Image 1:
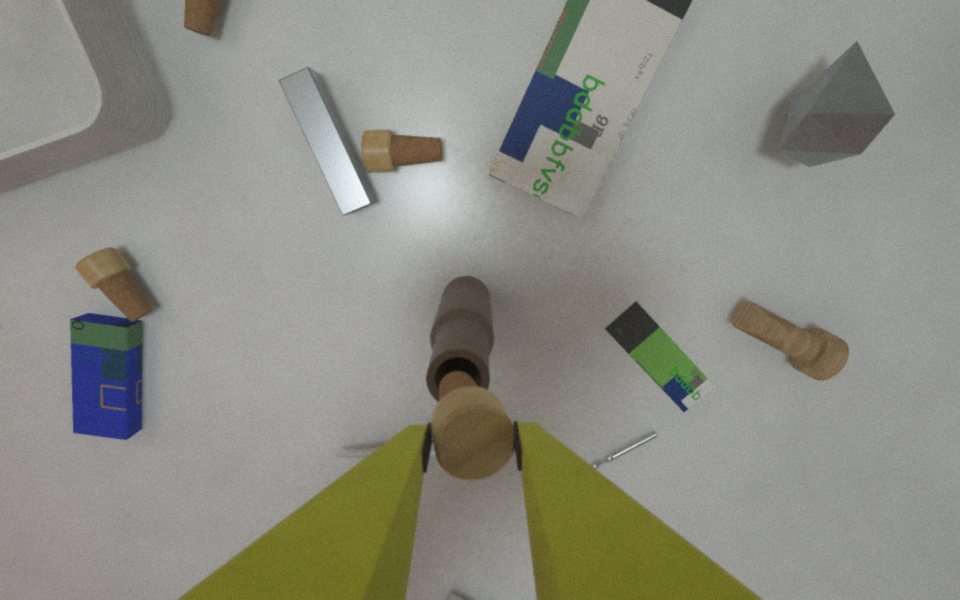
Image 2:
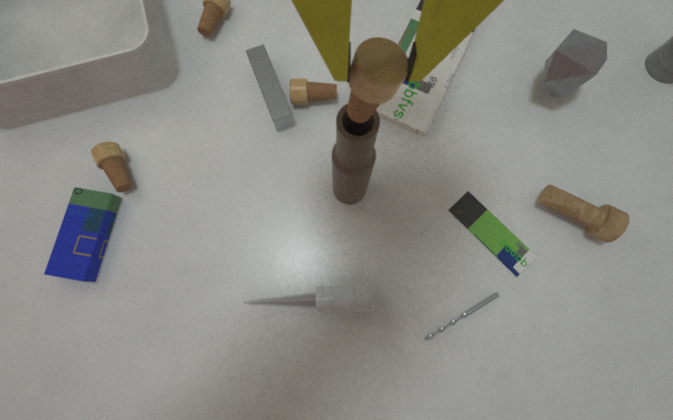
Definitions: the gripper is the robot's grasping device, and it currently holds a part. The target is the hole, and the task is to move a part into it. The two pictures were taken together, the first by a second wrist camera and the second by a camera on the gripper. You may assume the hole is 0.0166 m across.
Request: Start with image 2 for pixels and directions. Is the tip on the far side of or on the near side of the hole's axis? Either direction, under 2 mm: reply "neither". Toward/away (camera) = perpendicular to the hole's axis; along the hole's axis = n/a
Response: neither

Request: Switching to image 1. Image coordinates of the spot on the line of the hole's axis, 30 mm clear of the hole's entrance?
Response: (454, 417)

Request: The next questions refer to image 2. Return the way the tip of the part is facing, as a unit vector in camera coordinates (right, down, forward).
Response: [-0.17, 0.23, 0.96]

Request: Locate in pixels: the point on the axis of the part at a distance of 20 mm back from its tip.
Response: (369, 88)

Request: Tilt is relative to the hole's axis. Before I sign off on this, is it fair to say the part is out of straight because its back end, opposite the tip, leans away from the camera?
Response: Yes

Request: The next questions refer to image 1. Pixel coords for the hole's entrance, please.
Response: (458, 379)

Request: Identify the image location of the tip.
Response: (456, 388)

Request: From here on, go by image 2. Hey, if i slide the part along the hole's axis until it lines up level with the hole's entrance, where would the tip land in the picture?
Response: (357, 120)

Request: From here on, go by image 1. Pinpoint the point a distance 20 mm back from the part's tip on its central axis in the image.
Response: (465, 413)

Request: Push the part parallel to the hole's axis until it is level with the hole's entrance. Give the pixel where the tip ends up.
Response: (457, 378)

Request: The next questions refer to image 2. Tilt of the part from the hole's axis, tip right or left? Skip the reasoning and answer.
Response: Left

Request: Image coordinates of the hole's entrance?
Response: (358, 121)

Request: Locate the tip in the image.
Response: (359, 111)
